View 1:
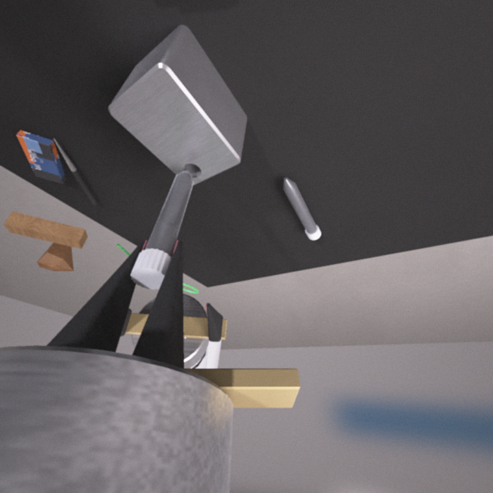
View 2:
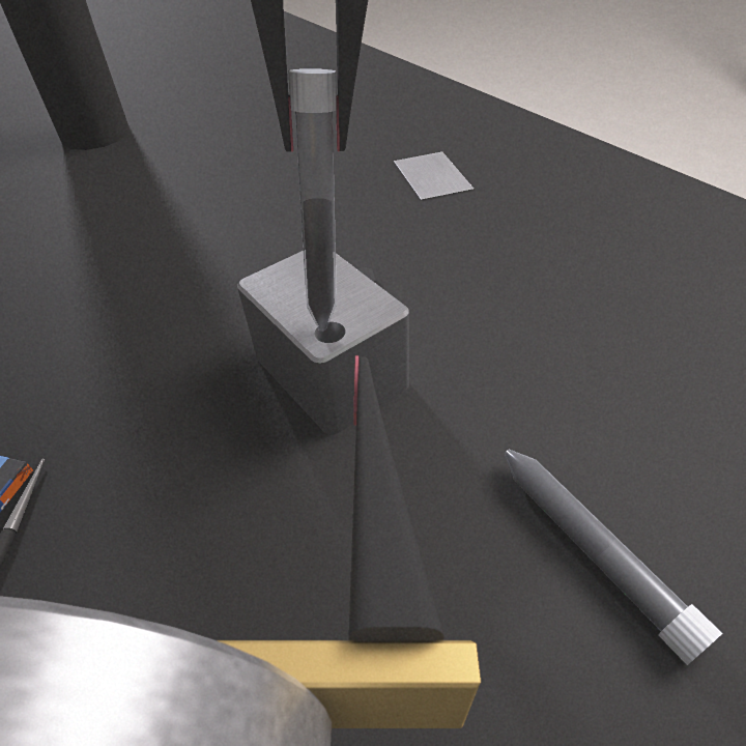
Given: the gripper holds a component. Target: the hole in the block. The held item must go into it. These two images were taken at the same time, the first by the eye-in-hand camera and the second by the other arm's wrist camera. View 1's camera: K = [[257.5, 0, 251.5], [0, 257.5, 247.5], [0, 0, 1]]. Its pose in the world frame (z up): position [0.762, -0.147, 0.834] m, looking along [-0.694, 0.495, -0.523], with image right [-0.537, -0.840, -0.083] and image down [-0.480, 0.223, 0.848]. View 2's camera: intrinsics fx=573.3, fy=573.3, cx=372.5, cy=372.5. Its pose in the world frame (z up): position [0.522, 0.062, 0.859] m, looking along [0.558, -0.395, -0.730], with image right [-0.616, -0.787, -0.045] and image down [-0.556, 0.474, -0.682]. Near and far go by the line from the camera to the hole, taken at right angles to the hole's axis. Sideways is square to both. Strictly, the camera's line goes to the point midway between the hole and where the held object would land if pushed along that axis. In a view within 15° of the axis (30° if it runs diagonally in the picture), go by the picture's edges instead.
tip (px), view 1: (187, 172)
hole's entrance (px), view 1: (192, 170)
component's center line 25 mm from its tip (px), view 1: (180, 191)
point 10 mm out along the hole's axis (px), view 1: (189, 180)
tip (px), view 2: (322, 329)
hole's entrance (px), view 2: (330, 332)
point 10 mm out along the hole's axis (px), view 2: (327, 314)
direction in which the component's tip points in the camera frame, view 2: [-0.01, 0.84, 0.54]
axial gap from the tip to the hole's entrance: 0.0020 m
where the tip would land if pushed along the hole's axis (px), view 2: (322, 332)
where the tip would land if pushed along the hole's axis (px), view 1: (188, 170)
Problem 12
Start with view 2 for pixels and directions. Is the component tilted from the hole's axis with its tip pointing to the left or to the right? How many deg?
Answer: 5.4° left
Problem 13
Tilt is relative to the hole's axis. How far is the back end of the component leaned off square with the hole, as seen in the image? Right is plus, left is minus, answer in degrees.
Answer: 5.4°
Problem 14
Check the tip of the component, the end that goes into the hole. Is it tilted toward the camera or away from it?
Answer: Toward the camera
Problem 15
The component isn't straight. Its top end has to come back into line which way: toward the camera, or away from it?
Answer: toward
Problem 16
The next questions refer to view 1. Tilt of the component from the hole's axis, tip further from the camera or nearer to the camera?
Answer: further
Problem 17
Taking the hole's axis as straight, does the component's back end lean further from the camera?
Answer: no
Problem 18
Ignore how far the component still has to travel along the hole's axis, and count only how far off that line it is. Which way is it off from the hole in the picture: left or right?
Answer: Left
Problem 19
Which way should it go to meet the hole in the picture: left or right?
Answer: Right
